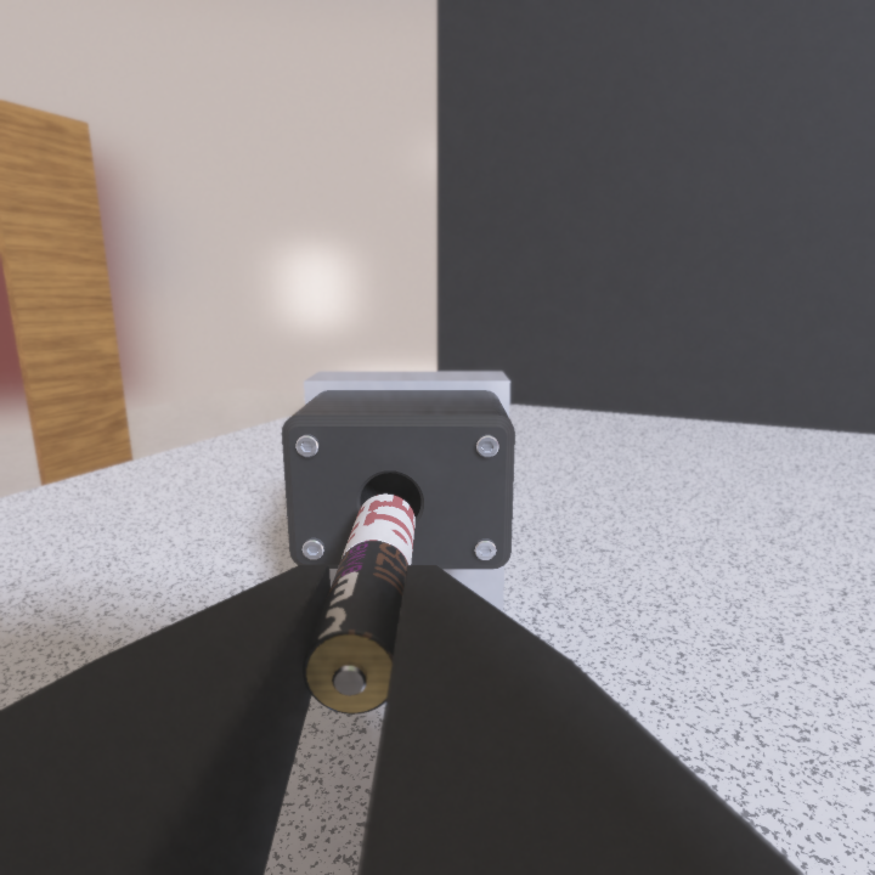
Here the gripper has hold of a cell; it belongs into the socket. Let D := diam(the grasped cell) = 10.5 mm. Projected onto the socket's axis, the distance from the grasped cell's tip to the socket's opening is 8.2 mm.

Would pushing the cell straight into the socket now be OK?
Yes. It's lined up and straight, so push it straight in.
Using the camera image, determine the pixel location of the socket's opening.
[390, 503]
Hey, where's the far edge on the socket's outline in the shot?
[383, 530]
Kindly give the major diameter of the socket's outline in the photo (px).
61
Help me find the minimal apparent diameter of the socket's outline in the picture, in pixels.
57
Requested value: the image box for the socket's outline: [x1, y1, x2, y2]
[359, 474, 420, 531]
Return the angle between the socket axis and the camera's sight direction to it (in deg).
21.0
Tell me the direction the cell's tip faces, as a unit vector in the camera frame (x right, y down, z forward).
[0.00, -0.24, 0.97]
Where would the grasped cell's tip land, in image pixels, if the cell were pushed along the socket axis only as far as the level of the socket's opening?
[390, 504]
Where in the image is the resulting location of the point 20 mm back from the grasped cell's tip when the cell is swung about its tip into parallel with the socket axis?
[373, 572]
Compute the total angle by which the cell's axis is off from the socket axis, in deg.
0.5
